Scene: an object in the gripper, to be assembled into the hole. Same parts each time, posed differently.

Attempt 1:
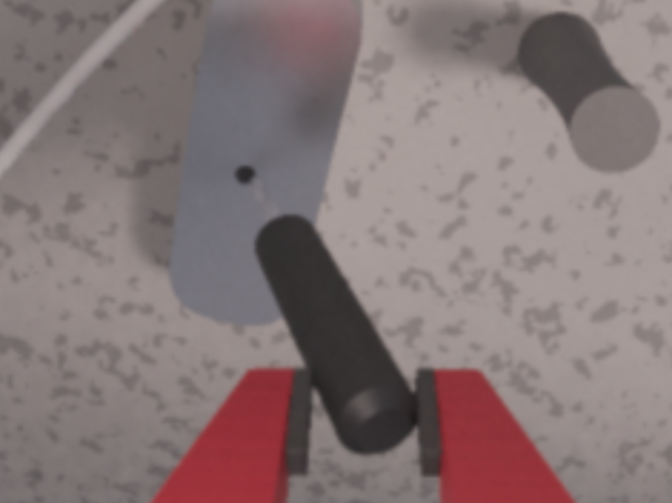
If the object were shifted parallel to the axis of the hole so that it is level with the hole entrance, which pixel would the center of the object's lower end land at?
(253, 173)
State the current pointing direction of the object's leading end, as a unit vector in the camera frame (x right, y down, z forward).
[-0.33, -0.60, 0.73]

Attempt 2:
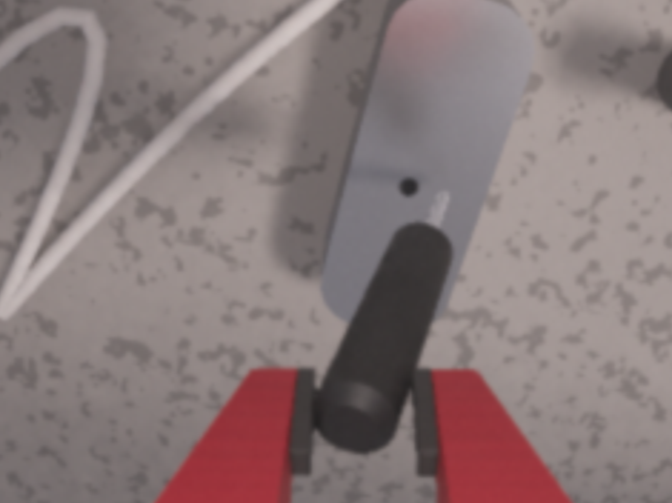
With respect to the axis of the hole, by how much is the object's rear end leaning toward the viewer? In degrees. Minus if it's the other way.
5
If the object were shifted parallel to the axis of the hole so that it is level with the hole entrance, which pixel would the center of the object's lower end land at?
(443, 182)
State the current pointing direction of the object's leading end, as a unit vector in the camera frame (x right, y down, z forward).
[0.21, -0.57, 0.79]
